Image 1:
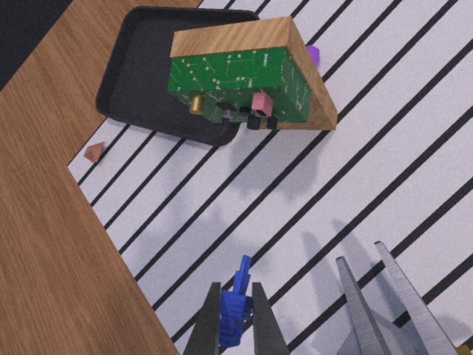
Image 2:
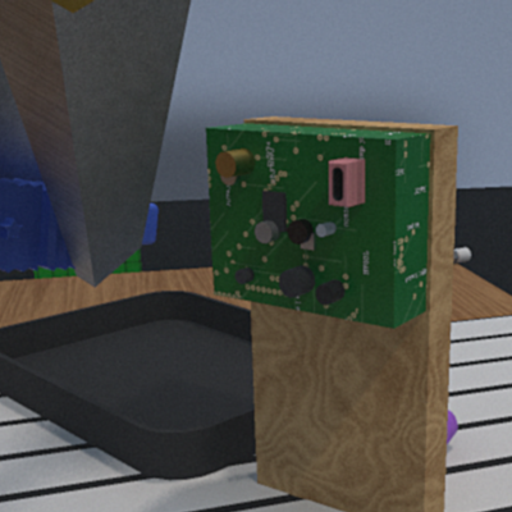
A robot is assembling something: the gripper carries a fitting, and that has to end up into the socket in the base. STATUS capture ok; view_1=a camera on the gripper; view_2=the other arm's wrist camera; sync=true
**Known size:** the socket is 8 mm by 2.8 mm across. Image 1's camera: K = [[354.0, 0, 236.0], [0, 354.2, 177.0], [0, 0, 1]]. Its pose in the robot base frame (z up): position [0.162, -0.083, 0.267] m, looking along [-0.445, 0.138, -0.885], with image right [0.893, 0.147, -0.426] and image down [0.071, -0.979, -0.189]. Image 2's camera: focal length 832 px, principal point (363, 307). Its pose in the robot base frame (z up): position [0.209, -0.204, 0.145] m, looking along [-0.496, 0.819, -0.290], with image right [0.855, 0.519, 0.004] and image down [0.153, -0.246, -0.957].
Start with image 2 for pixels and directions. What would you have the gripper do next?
Swing the fitting's tail end 9° down in the image, pivoting on its tip. Roll it 3° counterclockwise, as seen from its tail end. Move the fitting 0.05 cm down in the image and 0.43 cm away from the camera. Then push it straight in.
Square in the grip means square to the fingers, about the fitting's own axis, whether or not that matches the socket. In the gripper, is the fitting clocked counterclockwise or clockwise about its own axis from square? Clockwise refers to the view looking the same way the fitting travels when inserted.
Counterclockwise
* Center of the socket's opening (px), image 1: (261, 113)
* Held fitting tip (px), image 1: (247, 256)
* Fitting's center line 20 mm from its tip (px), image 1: (237, 301)
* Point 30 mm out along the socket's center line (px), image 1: (252, 172)
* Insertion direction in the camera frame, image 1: [0.15, -0.98, 0.14]
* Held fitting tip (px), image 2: (152, 223)
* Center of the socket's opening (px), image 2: (337, 184)
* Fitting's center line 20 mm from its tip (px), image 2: (61, 224)
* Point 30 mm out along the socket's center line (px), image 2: (265, 200)
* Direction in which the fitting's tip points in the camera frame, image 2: [0.53, -0.09, 0.84]
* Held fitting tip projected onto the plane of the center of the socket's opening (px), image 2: (351, 179)
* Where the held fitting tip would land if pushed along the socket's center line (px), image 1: (267, 112)
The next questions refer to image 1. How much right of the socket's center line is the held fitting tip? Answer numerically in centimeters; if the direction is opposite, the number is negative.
0.30
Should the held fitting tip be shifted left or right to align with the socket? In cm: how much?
0.30 cm left
